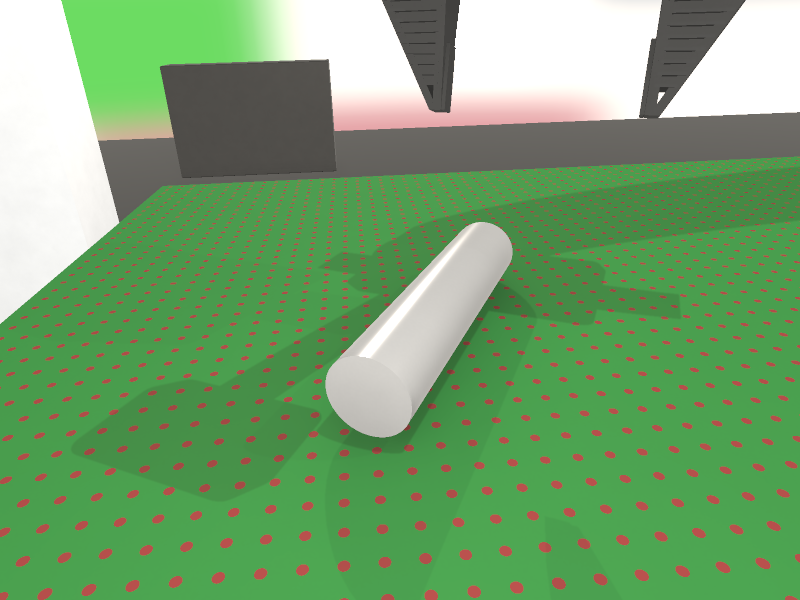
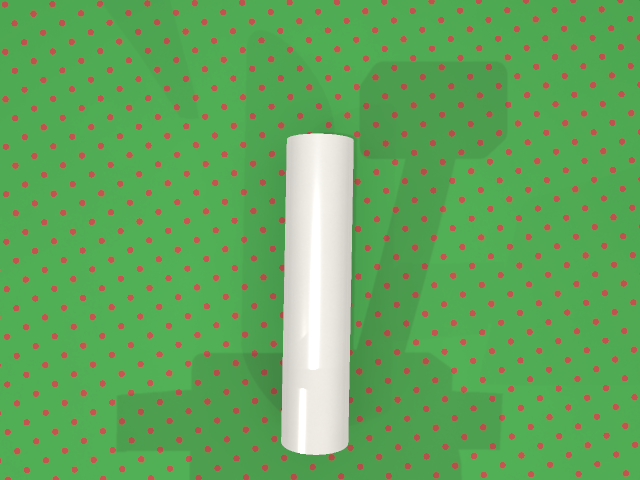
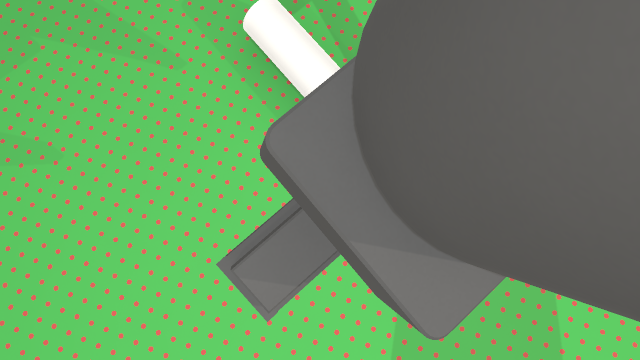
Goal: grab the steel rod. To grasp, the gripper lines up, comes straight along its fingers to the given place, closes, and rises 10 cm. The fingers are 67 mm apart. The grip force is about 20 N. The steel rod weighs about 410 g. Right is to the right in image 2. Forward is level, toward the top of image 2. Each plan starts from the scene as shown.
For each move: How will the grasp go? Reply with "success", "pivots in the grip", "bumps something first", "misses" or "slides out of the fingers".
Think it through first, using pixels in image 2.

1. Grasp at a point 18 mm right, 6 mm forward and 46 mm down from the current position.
Open fingertips: [216, 421] and [409, 420]
Their height above the table: 22 mm
Way in: clear.
The fingers overlap it by 3 mm from their tips.
They meet a corner or a slope.
That's too steep for friction to hold.
Answer: slides out of the fingers

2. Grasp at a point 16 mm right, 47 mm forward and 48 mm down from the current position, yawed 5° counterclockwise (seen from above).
Open fingertips: [212, 311] and [403, 295]
Their height above the table: 21 mm
Way in: clear.
The fingers overlap it by 5 mm from their tips.
They meet a corner or a slope.
That's too steep for friction to hold.
Answer: slides out of the fingers

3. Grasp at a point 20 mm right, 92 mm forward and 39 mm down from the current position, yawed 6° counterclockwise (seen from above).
Open fingertips: [218, 181] and [417, 161]
Their height above the table: 29 mm
Way in: clear.
Between the pads: nothing. They close 4 mm short of it.
Answer: misses

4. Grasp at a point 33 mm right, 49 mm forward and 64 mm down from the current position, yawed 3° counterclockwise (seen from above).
Open fingertips: [266, 297] and [441, 286]
Their height above the table: 4 mm
Way in: clear.
The fingers overlap it by 22 mm from their tips.
Width at the pads: 24 mm
Once gripped, the pads press on it head-on.
Weight: about 410 g
Center of mass: [317, 290]
The pads can hold that.
Answer: success

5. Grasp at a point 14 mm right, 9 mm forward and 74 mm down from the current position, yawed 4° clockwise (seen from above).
Open fingertips: [219, 384] and [387, 394]
Their height above the table: -6 mm
Way in: a finger hits the table at [391, 411].
Answer: bumps something first
